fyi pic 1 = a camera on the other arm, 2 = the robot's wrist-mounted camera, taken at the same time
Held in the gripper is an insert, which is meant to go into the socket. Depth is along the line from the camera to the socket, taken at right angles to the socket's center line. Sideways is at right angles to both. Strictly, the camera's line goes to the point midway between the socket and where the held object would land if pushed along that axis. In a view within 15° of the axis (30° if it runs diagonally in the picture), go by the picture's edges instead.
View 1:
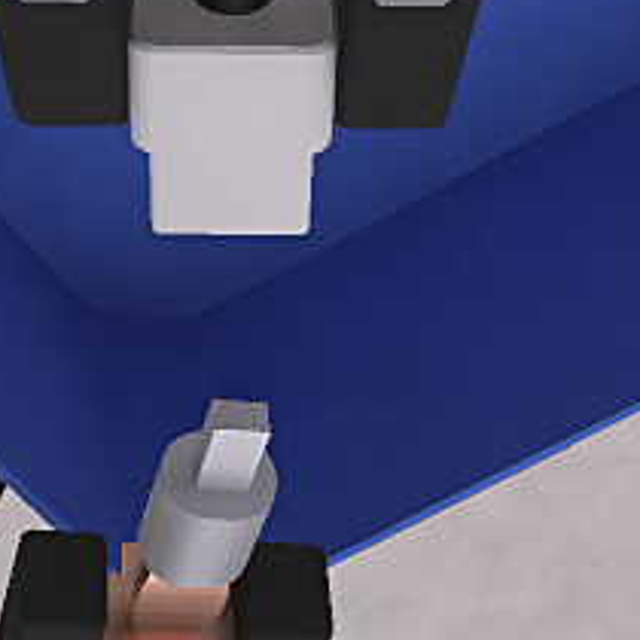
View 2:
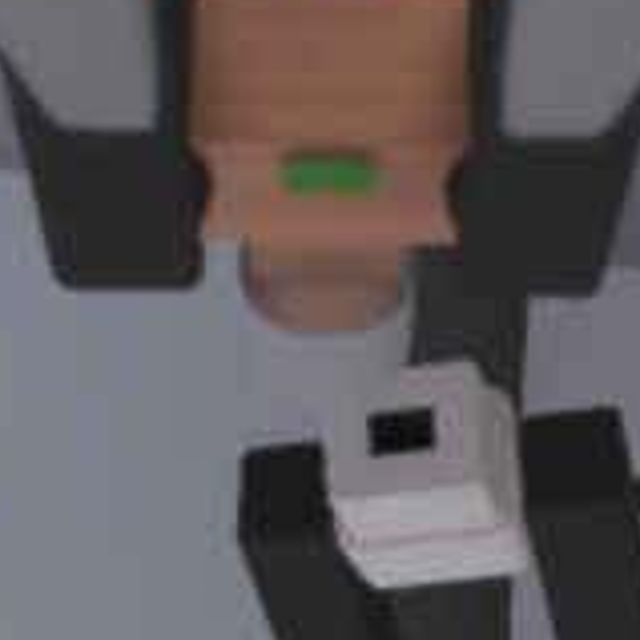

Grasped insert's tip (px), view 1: (241,416)
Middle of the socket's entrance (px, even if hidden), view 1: (230,187)
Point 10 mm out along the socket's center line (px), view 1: (230,259)
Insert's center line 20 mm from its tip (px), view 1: (201,523)
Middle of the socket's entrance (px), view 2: (401,431)
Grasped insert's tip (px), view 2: (325,385)
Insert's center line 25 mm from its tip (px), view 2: (327,258)
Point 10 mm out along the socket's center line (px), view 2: (381,396)
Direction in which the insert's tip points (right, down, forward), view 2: [-0.01, 0.39, 0.92]
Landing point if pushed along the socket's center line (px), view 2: (390,486)
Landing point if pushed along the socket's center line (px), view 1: (245,227)
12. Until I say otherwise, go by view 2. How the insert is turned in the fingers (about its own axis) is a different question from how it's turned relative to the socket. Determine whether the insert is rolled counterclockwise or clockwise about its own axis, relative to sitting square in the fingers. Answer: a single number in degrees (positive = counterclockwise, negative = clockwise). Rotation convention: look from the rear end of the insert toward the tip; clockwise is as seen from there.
0
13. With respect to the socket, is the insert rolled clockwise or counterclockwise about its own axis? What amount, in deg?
4 degrees clockwise
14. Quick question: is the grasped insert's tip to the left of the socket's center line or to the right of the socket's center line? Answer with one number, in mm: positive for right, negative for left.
-3.3
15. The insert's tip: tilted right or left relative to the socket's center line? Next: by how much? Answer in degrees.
11 degrees left
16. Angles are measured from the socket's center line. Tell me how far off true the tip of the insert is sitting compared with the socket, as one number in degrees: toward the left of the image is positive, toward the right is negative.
11°
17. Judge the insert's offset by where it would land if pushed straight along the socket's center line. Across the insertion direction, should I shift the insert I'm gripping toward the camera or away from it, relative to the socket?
I should shift it away from the camera.
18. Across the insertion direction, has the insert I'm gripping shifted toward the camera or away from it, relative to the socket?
It has shifted toward the camera.
